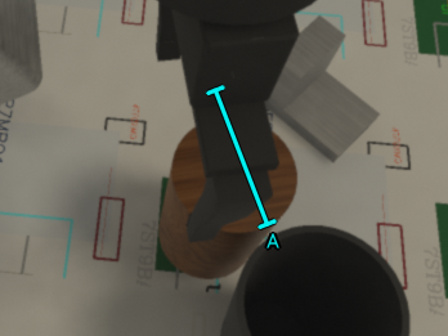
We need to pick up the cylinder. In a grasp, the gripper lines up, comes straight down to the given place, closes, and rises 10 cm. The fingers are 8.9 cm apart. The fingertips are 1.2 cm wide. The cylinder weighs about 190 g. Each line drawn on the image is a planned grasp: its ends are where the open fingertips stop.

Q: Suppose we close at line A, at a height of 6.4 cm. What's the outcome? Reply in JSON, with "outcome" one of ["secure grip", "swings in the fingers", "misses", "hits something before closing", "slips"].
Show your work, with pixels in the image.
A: Open fingertips: (215, 90) and (267, 224)
Way in: a finger hits the cylinder at (292, 200).
Answer: {"outcome": "hits something before closing"}
